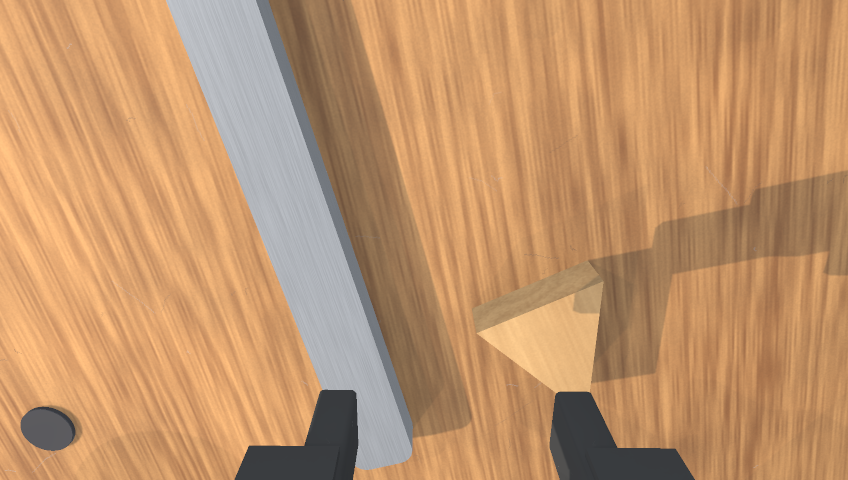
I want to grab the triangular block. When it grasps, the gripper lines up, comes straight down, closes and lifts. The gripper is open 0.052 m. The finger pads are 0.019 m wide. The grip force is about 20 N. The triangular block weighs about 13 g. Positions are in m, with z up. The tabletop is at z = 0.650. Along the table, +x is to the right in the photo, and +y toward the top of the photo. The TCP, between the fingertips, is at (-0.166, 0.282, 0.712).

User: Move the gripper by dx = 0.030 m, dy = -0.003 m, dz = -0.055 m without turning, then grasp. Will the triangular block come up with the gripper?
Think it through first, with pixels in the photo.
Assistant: Open fingertips: (457, 323) and (598, 324)
Their height above the table: 0.008 m
Way in: clear.
The fingers overlap it by 0.011 m from their tips.
Width at the pads: 0.041 m
Once gripped, the pads press on it head-on.
Weight: about 13 g
Center of mass: (549, 332), 0.006 m horizontally from the middle of where it's gripped
The pads can hold that.
Answer: Yes
